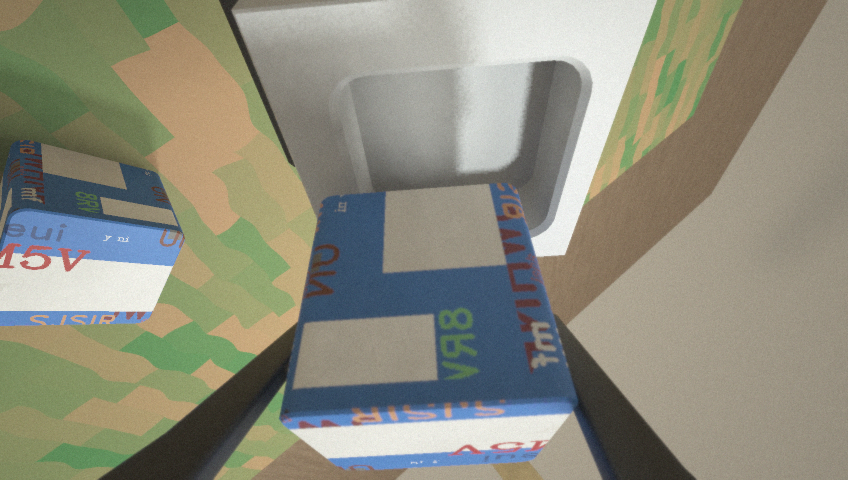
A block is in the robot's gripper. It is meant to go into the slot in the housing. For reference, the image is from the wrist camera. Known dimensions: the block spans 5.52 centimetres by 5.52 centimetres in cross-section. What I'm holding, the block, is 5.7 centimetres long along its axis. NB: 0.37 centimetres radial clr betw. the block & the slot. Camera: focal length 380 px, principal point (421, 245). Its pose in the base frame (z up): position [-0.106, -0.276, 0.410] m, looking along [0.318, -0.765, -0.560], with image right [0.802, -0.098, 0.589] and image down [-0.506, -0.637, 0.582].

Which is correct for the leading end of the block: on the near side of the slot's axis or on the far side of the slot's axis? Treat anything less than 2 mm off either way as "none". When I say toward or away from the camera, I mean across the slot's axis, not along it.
far side

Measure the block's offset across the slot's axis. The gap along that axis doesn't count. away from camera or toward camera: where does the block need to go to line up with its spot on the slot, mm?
toward camera, 20.8 mm

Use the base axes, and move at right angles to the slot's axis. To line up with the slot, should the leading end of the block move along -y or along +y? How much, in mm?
+y, 20.9 mm

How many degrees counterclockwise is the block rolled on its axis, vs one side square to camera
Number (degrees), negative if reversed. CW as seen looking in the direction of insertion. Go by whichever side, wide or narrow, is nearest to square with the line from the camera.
2

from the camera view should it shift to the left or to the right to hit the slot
to the right

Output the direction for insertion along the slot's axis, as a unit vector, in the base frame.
[0.56, 0.01, -0.83]

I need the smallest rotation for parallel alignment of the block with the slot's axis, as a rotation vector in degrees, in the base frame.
[0, 0, 0]
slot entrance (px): (458, 174)
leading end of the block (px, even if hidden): (423, 251)
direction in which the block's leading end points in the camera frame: [-0.03, -0.77, 0.64]
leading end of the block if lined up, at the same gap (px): (462, 201)
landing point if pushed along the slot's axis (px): (422, 225)
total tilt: 0 degrees
